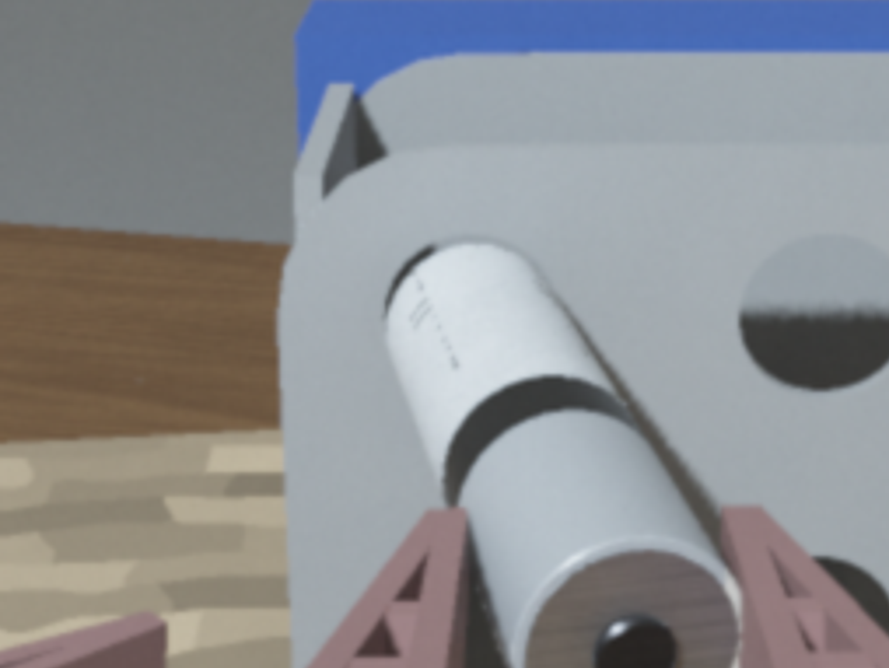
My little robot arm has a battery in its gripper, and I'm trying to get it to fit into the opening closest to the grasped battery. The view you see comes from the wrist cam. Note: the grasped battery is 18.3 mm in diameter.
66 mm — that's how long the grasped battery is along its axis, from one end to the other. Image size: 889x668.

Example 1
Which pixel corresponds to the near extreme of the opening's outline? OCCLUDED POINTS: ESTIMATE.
(479, 235)
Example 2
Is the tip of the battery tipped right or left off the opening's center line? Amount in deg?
Left, 12.5 degrees
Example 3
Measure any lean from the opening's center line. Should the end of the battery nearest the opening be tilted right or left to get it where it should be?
right
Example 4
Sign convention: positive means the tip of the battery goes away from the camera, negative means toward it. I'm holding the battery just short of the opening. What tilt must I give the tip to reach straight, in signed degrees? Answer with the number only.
-1.6
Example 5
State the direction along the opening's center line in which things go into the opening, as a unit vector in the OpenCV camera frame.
[0.00, -0.27, 0.96]
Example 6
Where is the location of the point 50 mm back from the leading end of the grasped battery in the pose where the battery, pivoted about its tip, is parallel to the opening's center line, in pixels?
(449, 563)
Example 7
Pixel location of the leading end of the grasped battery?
(471, 324)
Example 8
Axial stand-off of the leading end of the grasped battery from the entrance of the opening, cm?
0.19 cm
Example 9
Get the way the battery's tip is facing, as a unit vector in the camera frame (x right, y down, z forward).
[-0.22, -0.26, 0.94]
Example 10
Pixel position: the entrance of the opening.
(472, 317)
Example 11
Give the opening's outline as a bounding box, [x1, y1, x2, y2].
[384, 235, 559, 397]
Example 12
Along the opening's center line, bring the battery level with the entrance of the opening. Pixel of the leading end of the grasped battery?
(472, 317)
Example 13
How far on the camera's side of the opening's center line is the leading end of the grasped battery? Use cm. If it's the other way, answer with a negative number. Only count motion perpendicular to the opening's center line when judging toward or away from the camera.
0.00
